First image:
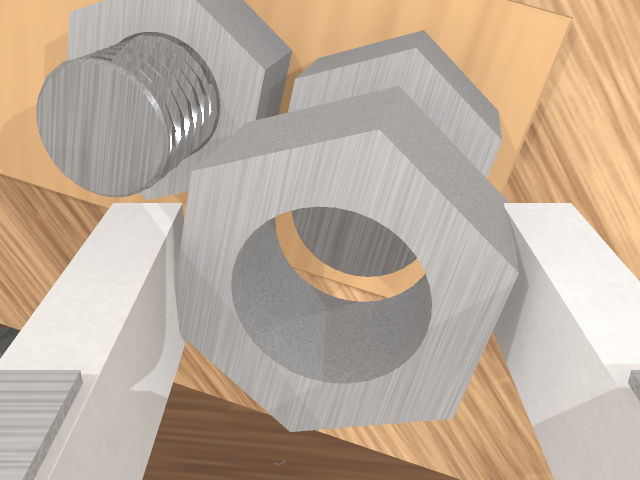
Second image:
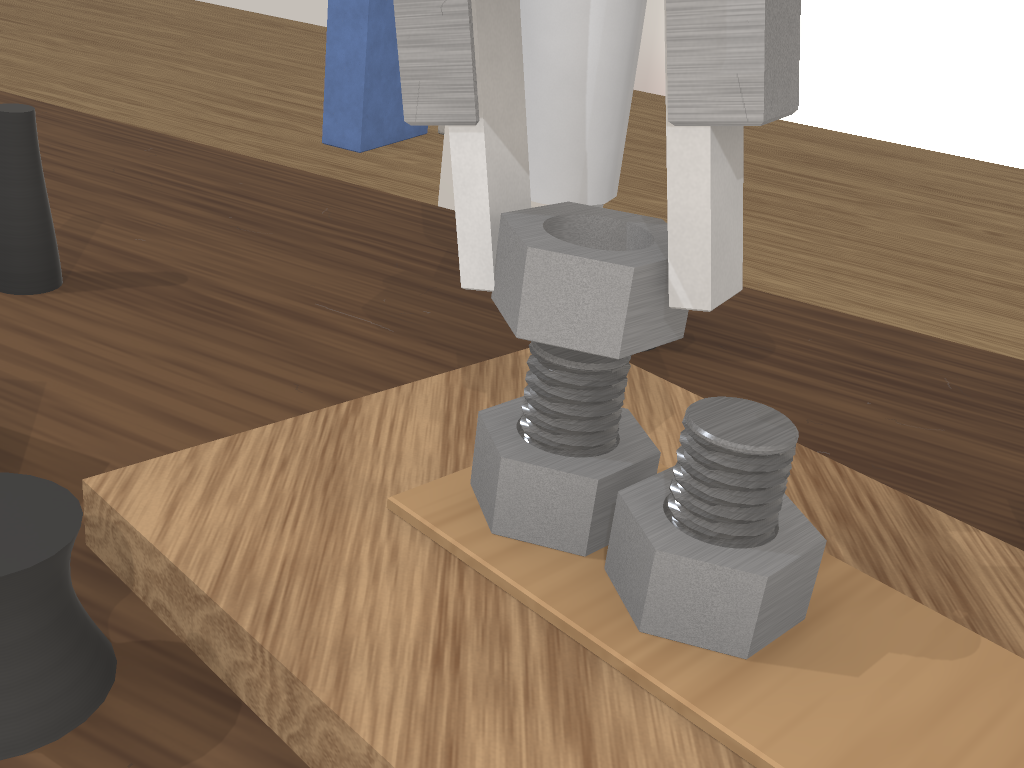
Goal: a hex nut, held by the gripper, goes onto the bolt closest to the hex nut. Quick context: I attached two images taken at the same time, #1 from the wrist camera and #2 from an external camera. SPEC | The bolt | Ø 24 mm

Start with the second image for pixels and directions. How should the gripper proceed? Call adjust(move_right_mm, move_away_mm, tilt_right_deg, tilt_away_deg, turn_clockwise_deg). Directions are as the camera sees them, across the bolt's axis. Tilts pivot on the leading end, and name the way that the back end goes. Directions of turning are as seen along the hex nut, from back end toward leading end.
adjust(0.1, 0.1, 0, 0, 0)
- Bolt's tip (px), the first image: [361, 214]
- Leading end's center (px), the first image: [355, 229]
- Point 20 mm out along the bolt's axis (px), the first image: [338, 275]
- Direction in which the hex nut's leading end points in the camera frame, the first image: [0.21, -0.43, 0.88]
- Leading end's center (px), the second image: [585, 318]
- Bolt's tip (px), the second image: [581, 343]
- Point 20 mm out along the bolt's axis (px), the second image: [594, 260]
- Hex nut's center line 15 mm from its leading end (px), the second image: [595, 255]
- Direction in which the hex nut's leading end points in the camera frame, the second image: [-0.11, 0.90, 0.42]
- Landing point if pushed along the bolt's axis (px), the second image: [581, 343]
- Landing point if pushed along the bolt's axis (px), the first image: [362, 213]
